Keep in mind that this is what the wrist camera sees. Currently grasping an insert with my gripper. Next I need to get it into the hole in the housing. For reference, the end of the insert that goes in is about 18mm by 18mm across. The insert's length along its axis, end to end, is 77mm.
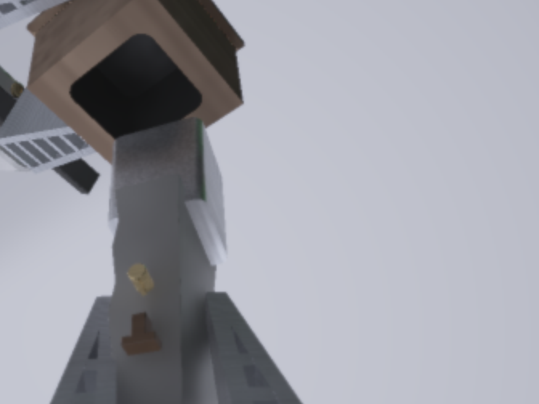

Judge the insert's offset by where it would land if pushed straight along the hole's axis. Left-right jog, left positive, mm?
6 mm
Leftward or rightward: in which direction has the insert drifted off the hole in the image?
Rightward
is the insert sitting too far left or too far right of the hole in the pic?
too far right
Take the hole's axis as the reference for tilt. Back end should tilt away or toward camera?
toward
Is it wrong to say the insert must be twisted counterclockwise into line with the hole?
No
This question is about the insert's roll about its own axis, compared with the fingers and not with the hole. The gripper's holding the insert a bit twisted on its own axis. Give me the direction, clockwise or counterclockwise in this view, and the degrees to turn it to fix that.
Clockwise, 19°
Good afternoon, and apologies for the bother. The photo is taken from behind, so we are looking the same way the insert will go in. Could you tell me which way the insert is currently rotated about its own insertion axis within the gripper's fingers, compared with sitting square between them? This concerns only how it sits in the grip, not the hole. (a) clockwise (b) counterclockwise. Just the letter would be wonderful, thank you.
b
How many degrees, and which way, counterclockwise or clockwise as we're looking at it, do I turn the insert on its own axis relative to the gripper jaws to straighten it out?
19 degrees clockwise
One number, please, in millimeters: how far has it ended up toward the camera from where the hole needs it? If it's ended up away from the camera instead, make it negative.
-8 mm
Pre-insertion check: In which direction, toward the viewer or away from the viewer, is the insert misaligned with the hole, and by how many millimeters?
Away from the viewer, 8 mm
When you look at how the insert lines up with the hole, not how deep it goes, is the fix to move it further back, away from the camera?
No
